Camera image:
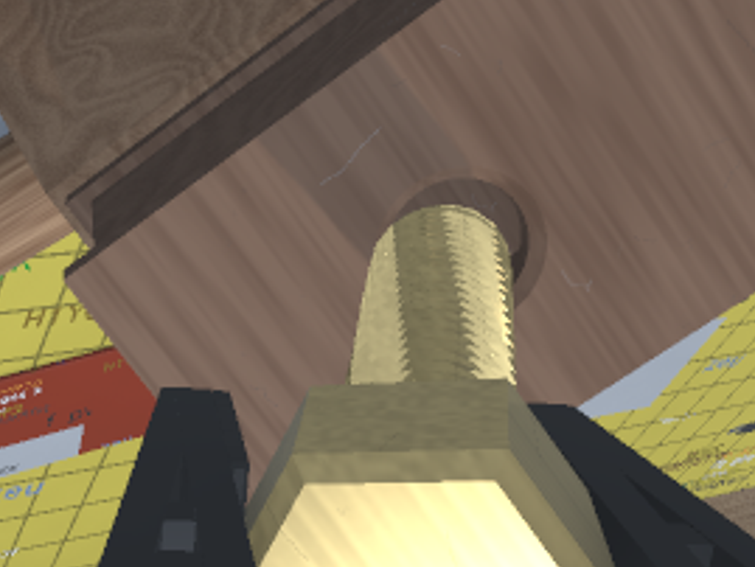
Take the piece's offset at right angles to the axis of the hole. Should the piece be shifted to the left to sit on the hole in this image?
No
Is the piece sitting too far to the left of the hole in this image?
Yes
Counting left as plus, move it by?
-4 mm
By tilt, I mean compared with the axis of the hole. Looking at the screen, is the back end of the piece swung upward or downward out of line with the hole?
downward
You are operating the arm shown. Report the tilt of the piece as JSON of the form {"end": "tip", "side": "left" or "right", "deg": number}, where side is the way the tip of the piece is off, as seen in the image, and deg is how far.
{"end": "tip", "side": "right", "deg": 14}
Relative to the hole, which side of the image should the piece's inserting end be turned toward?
Left
